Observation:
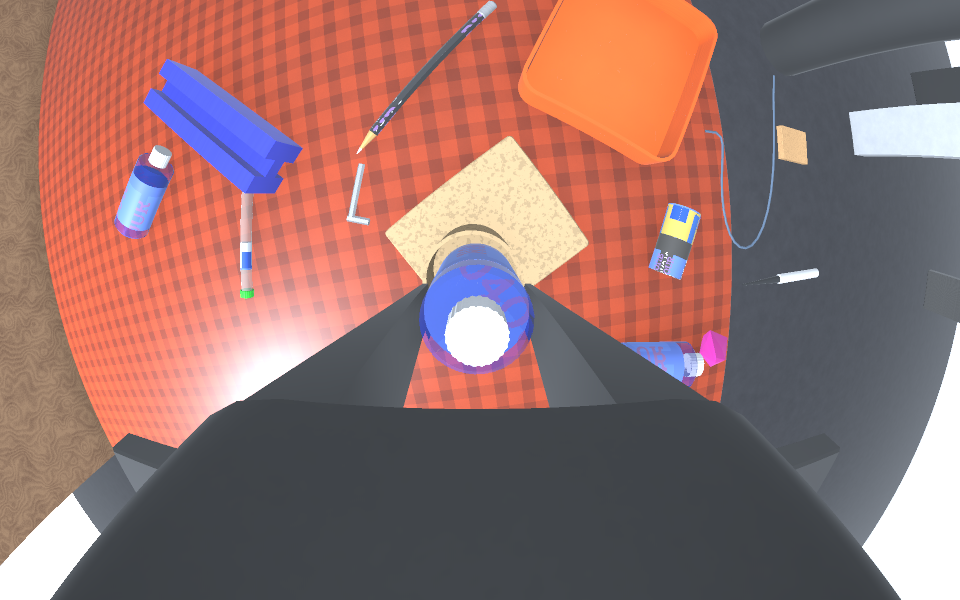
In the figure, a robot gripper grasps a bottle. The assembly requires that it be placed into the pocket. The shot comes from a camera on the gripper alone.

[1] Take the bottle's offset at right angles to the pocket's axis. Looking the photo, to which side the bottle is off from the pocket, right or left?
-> Right

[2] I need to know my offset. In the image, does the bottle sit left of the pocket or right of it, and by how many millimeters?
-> Right of it, 2.0 mm

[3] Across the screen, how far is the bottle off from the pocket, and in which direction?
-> 2.0 mm to the right
